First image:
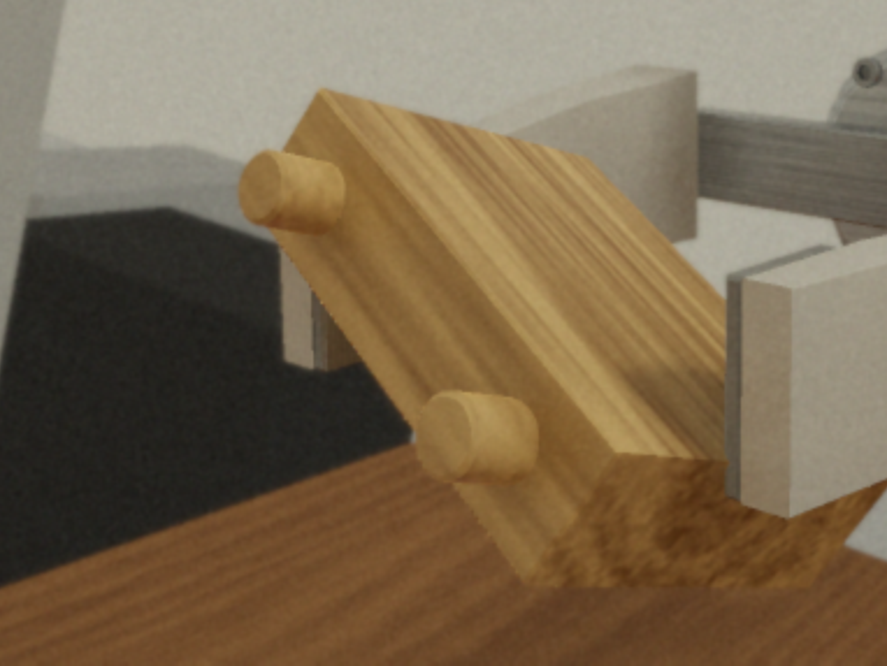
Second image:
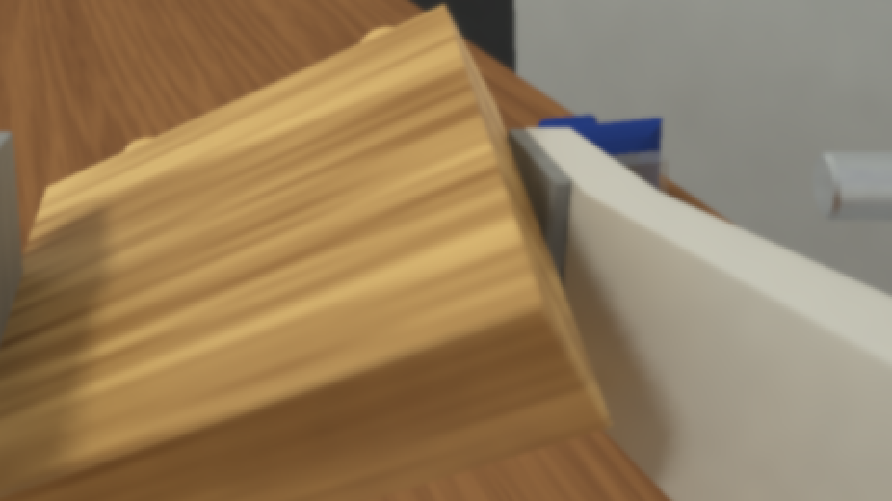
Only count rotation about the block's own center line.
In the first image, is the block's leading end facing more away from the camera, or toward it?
toward
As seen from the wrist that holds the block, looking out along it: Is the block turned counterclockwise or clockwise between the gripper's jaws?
counterclockwise
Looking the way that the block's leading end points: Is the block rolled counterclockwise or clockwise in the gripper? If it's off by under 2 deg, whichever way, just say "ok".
counterclockwise
